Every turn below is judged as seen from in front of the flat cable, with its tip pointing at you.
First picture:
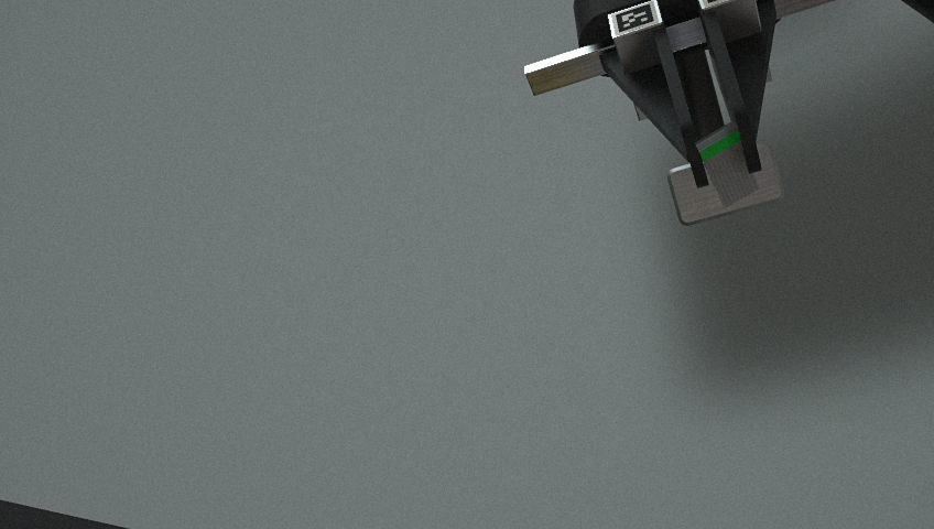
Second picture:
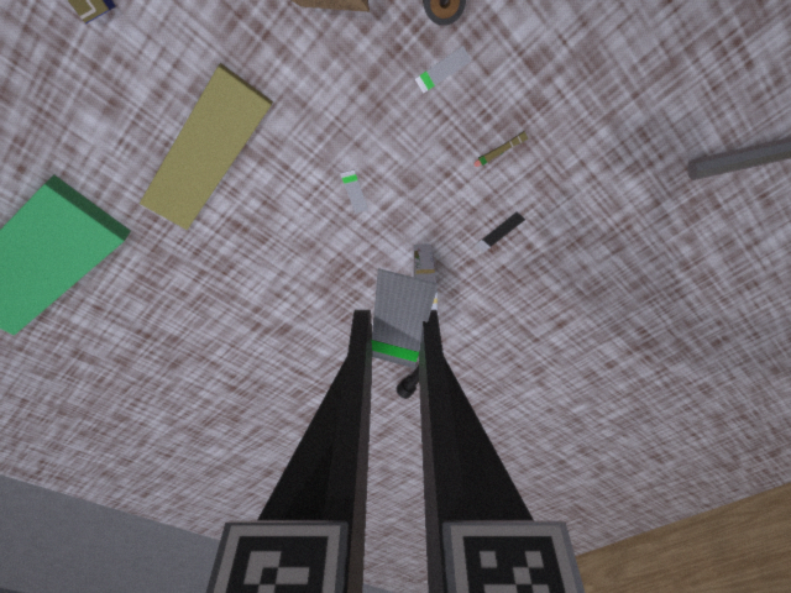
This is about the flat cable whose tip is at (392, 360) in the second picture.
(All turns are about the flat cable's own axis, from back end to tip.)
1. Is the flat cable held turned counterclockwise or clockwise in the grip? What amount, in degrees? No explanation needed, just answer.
Counterclockwise, 14°

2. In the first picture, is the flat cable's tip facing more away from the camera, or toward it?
Toward
